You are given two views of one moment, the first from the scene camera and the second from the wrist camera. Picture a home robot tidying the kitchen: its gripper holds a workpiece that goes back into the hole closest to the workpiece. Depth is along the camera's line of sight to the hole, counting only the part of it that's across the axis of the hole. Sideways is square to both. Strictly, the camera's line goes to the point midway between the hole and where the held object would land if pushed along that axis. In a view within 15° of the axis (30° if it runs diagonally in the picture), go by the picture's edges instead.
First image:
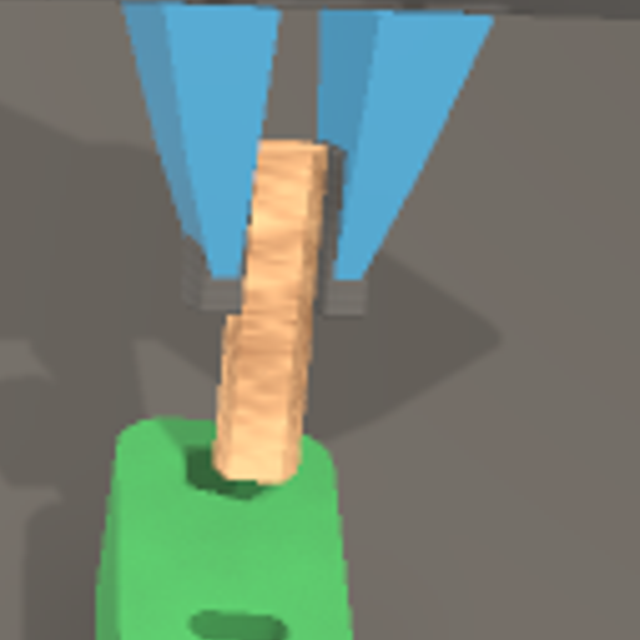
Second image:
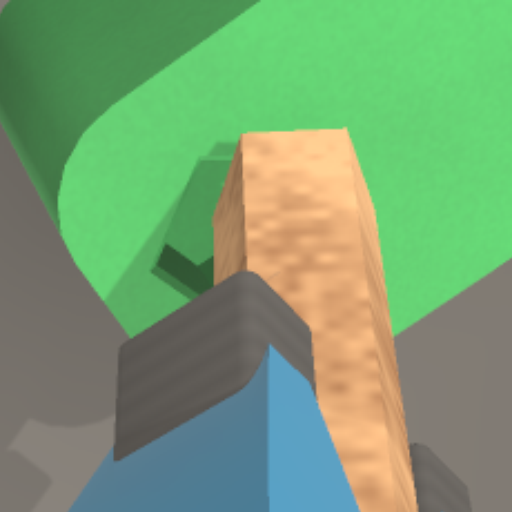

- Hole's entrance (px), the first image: (229, 469)
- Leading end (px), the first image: (254, 471)
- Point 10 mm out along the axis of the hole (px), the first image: (236, 424)
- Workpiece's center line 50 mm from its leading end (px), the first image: (280, 197)
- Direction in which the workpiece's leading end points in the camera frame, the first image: [-0.06, 0.96, 0.28]
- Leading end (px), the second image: (293, 191)
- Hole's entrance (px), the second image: (248, 237)
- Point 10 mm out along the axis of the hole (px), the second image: (285, 285)
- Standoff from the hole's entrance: 4 mm
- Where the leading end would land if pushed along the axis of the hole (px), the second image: (279, 174)
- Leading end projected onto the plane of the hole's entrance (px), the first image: (251, 489)

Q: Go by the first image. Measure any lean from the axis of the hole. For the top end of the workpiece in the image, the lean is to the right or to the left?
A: left

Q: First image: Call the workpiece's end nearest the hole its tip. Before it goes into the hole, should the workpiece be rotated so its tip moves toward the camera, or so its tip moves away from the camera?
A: It should be rotated so its tip moves away from the camera.

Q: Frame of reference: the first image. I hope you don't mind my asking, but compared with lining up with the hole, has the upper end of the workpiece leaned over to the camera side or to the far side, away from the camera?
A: Far side

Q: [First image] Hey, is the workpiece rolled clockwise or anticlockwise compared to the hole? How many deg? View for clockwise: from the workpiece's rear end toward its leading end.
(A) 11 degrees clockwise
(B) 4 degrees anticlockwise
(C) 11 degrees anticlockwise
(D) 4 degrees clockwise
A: C

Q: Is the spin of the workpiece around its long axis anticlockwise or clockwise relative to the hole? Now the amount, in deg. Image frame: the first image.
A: Anticlockwise, 11 degrees

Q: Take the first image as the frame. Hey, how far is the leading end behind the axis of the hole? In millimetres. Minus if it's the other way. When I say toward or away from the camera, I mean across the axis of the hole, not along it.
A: -5
